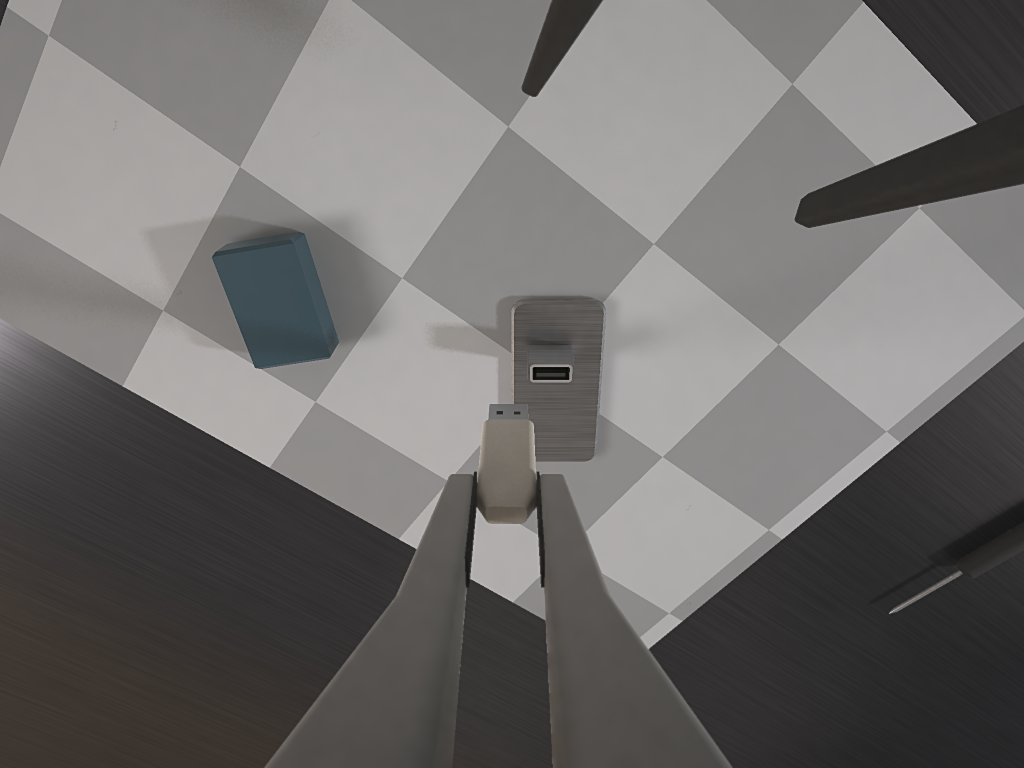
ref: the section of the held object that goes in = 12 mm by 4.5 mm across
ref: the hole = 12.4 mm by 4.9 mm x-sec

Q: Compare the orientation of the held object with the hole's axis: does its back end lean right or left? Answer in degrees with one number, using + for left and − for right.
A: 0

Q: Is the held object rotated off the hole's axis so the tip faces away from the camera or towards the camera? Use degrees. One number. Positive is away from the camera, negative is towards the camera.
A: 0

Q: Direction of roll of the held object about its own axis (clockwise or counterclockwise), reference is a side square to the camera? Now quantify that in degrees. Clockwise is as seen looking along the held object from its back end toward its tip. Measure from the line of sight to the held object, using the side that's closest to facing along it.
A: counterclockwise, 1 degree

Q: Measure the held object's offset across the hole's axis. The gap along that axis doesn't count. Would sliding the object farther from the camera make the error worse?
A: Yes

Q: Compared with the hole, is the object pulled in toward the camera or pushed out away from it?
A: Pushed out

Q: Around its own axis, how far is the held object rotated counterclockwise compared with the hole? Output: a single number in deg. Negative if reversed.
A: 0

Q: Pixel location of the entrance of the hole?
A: [551, 373]

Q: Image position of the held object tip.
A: [508, 409]

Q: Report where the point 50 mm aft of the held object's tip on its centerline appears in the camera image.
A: [506, 511]

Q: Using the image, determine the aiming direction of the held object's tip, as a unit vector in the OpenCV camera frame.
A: [0.00, -0.46, 0.89]

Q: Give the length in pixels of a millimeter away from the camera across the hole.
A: 2.7

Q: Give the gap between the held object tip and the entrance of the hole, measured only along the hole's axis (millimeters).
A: 17.1 mm

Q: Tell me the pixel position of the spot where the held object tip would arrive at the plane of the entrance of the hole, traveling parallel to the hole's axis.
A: [509, 384]

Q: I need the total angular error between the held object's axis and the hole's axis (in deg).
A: 0 degrees
